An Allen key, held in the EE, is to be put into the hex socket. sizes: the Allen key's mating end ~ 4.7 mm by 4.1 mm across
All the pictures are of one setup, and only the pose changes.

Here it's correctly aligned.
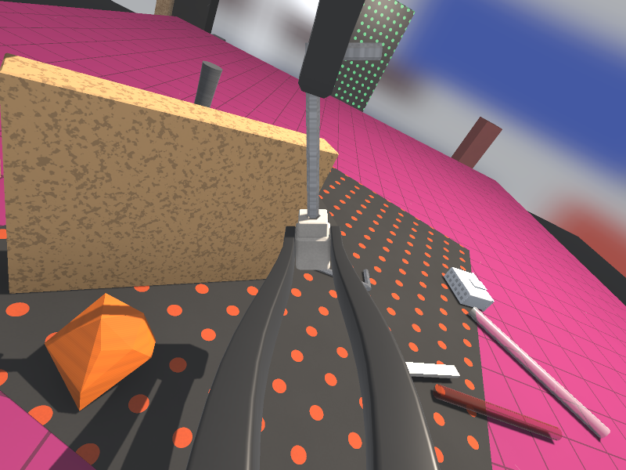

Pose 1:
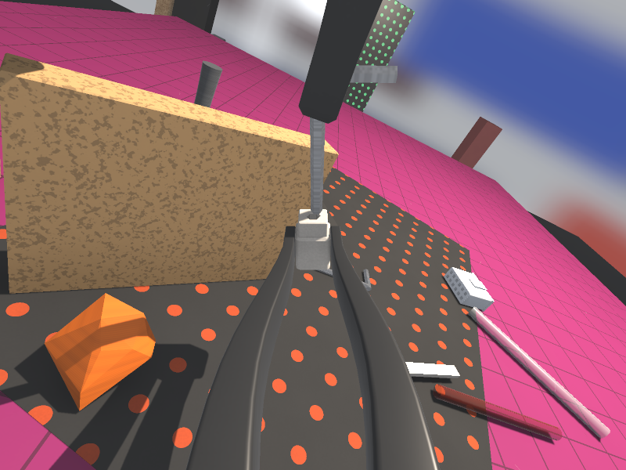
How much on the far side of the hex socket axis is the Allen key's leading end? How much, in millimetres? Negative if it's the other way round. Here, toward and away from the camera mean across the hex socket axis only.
+2.7

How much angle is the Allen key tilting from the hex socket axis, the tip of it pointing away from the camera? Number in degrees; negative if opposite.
+20

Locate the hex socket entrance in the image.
(313,215)

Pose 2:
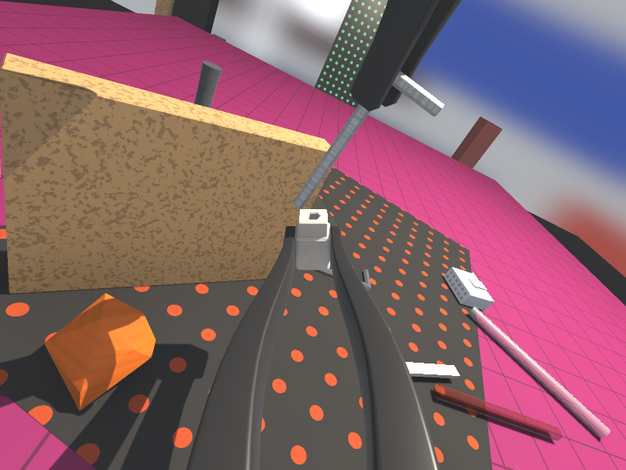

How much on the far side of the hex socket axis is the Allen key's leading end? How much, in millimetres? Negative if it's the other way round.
+3.8

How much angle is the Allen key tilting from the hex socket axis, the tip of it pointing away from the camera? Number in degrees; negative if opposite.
+1

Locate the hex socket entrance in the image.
(313,215)

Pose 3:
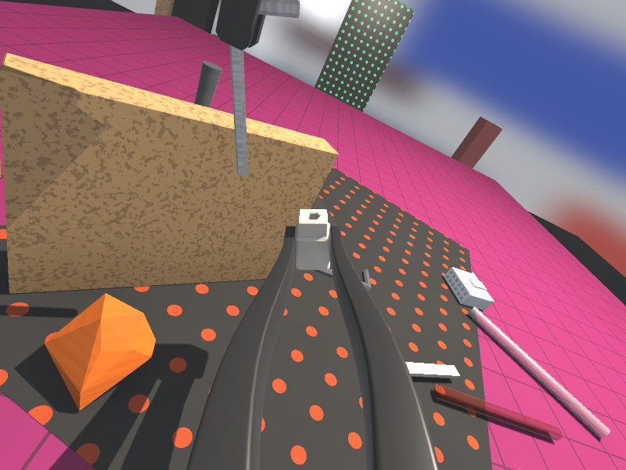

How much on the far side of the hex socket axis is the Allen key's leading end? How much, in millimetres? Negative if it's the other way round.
+16.9

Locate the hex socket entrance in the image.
(313,215)

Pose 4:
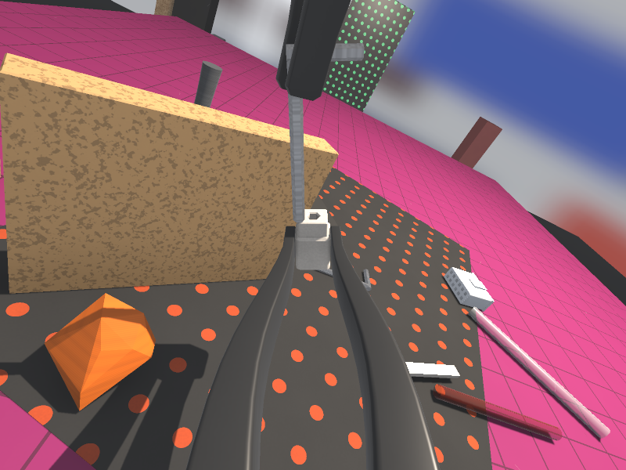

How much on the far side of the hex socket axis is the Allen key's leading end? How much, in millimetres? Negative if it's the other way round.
-3.4

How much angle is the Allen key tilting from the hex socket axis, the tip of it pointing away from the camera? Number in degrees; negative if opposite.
-1

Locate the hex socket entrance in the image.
(313,215)

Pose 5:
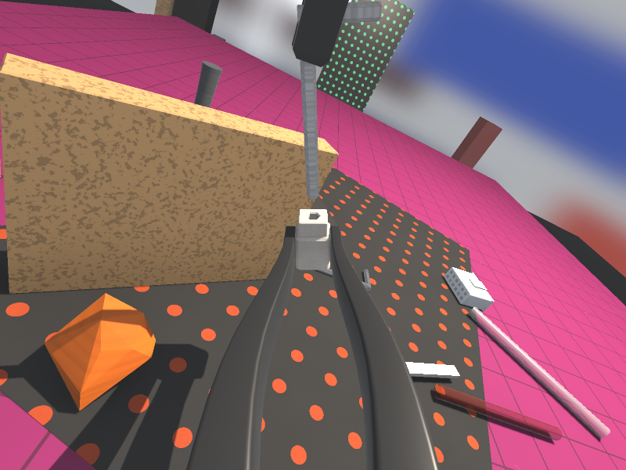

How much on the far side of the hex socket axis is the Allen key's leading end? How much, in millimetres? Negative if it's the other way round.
-1.4

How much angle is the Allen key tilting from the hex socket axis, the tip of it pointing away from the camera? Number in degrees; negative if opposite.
+3

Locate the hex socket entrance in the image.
(313,215)

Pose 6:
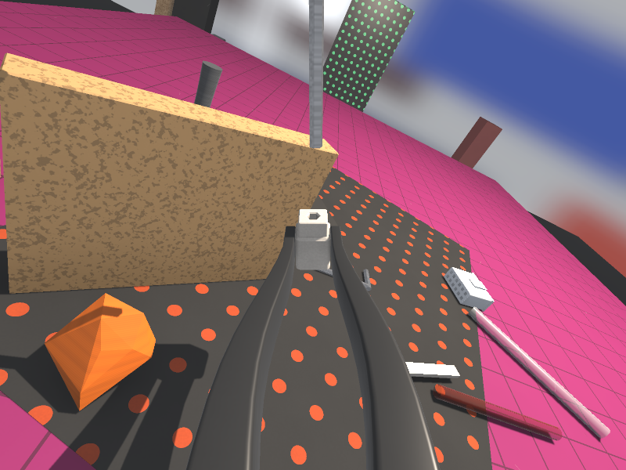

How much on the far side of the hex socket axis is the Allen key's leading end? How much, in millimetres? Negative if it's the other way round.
-0.8

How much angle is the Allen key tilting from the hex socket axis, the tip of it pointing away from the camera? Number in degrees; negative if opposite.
-10

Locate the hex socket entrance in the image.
(313,215)

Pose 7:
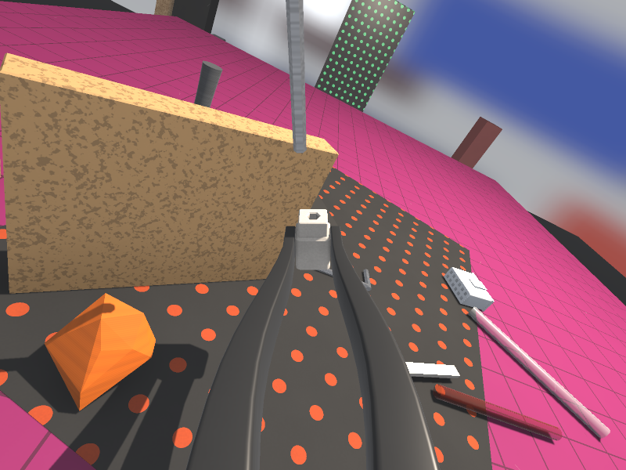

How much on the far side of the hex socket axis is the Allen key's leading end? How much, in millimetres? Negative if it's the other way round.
-0.5

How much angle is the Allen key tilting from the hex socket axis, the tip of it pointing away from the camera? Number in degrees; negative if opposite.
+5

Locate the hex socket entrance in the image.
(313,215)
